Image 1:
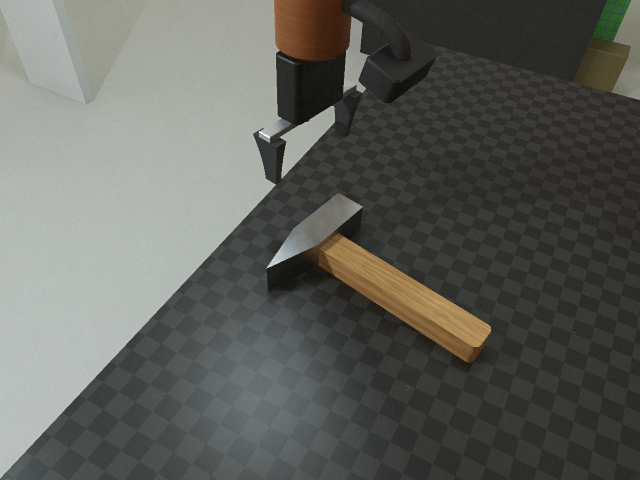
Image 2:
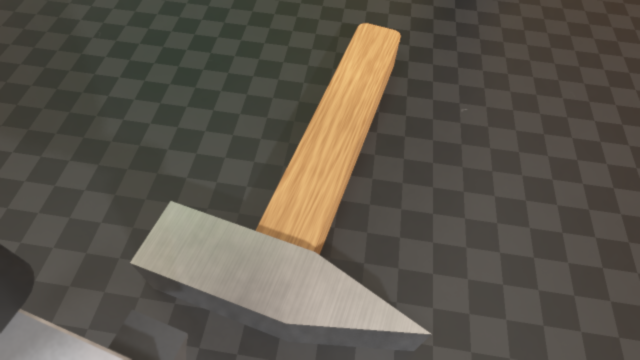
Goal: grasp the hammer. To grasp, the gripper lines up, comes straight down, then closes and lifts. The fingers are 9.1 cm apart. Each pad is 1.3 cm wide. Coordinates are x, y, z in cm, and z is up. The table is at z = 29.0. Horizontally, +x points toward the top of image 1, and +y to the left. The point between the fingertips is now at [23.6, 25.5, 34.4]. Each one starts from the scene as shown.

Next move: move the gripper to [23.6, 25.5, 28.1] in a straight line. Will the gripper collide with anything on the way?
Yes.

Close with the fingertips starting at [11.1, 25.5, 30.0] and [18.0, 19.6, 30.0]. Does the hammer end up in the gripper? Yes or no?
Yes

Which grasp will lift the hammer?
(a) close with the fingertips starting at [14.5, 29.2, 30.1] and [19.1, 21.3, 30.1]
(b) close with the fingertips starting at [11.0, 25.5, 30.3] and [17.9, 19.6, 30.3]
(b)

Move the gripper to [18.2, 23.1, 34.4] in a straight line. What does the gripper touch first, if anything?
Nothing
